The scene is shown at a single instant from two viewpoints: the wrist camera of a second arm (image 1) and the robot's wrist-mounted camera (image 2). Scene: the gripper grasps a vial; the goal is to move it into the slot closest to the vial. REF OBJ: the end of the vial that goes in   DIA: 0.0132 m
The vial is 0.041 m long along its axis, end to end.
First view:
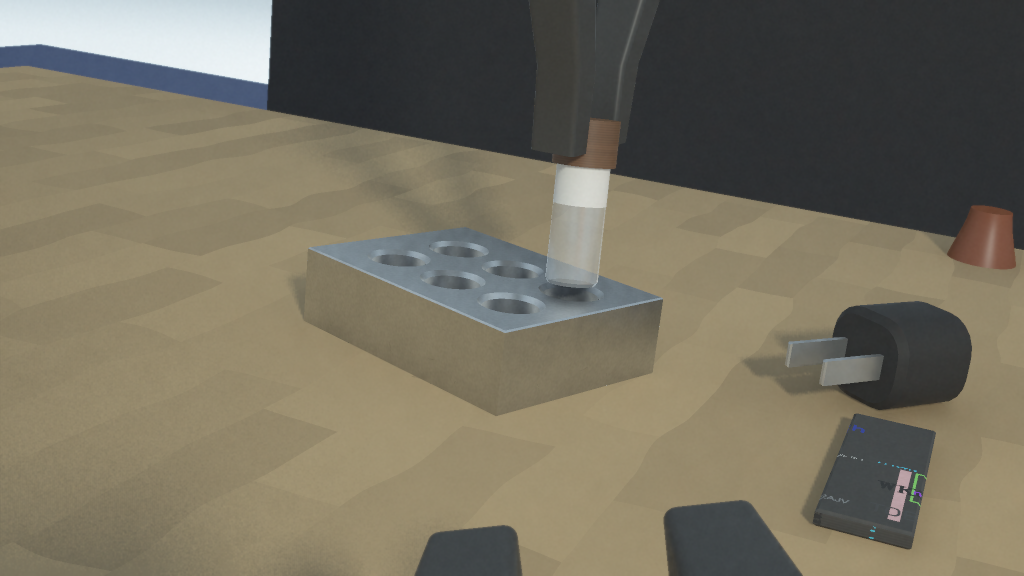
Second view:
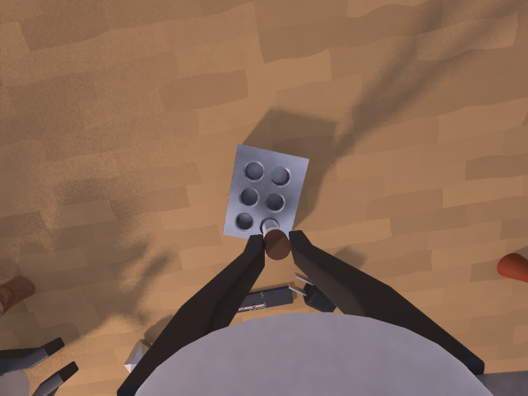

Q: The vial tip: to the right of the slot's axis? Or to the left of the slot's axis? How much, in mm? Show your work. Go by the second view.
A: Tip at (270, 227), slot at (269, 227)
Gap along the axis ≈ 1.8 mm
Pushed straight in, it lands at (270, 226)
Its miss has a component of 0.8 px right
Scale that way ≈ 1.22 px/mm
Offset = 0.8 / 1.22 = 0.7 mm
Answer: right, 0.7 mm
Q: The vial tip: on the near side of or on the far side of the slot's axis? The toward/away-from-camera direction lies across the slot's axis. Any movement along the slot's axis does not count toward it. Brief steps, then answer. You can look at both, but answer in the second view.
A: The second view: tip at (270, 227), slot at (269, 227)
The first view: tip at (571, 283), slot at (571, 291)
Let g be the gap along the axis, d the offset away from the second view's camera, and s the offset to the right in the second view
s ≈ 0.7 mm
In the second view it looks 0.0 mm out along the axis: 0.36 g + 0.93 d - 0.01 s = 0.0
In the first view it looks 2.0 mm out along the axis: 0.96 g - 0.12 d + 0.25 s = 2.0
Solving: g = 1.8 mm, d = -0.7 mm
Answer: near side
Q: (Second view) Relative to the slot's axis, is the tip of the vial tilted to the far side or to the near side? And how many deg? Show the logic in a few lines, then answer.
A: Tip at (270, 227)
30 mm back along its center line: (275, 240)
If it were straight, that would be at (271, 243)
The difference has a component of 2.6 px to the near side
At about 1.41 px/mm, that's 2.6 / 1.41 = 1.8 mm
Its back end leans asin(1.8 / 30) = 3° that way, so its tip points to the far side
Answer: far side, 3 degrees
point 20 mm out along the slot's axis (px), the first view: (580, 213)
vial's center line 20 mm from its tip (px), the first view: (579, 204)
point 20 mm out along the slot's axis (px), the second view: (270, 237)
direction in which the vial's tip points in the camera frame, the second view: [-0.08, -0.15, 0.99]
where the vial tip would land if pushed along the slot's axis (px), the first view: (570, 290)
